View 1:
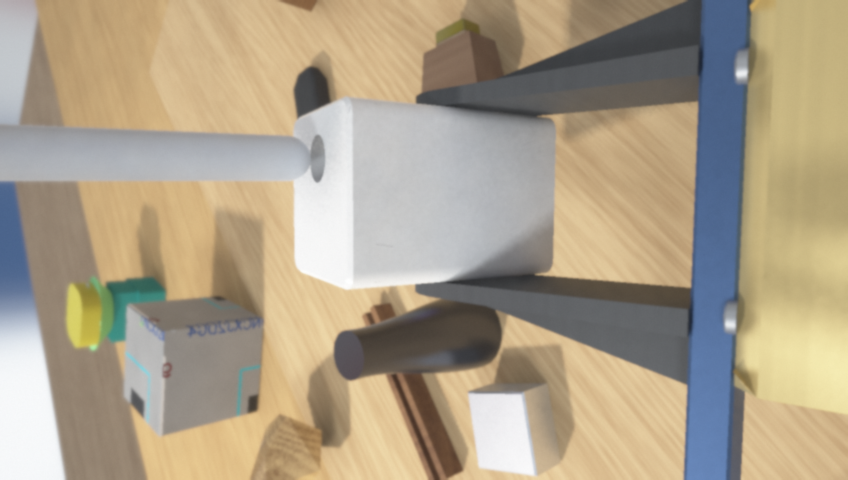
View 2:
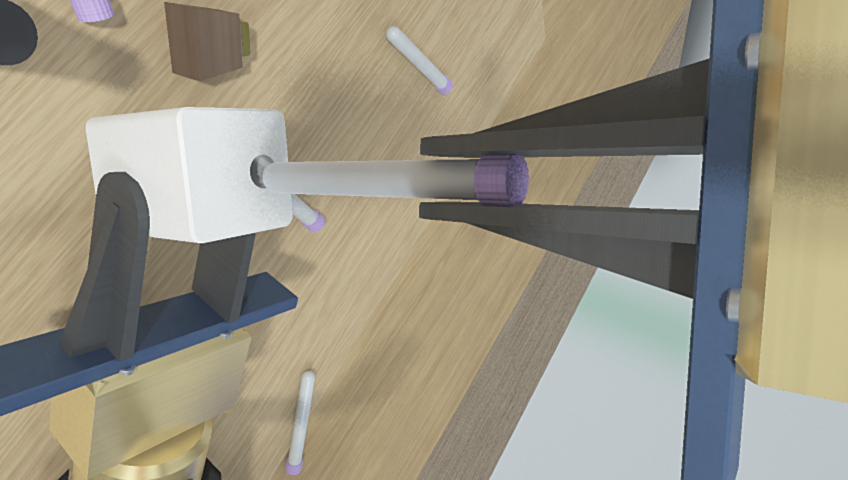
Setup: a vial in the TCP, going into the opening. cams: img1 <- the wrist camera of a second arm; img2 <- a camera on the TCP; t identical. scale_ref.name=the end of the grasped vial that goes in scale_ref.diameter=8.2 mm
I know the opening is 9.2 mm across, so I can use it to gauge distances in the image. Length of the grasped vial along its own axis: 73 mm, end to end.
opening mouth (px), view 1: [317, 158]
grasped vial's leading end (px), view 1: [309, 158]
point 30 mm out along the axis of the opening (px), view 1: [139, 151]
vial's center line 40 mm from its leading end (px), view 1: [49, 153]
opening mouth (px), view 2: [263, 171]
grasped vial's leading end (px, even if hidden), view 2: [268, 177]
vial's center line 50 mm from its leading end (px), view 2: [418, 179]
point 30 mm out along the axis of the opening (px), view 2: [346, 172]
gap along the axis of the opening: 2.0 mm
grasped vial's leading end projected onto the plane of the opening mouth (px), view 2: [263, 177]
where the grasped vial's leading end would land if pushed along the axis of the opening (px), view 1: [320, 159]
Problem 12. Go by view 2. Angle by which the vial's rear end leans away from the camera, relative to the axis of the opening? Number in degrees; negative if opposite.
-1
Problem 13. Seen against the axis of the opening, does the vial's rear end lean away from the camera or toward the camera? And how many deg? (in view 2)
toward, 1°
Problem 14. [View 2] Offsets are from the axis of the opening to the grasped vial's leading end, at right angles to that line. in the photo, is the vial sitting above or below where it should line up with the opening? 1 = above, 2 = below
2
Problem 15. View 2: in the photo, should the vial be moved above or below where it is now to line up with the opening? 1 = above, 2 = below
1
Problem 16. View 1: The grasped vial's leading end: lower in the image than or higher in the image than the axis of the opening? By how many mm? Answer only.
lower, 0.1 mm
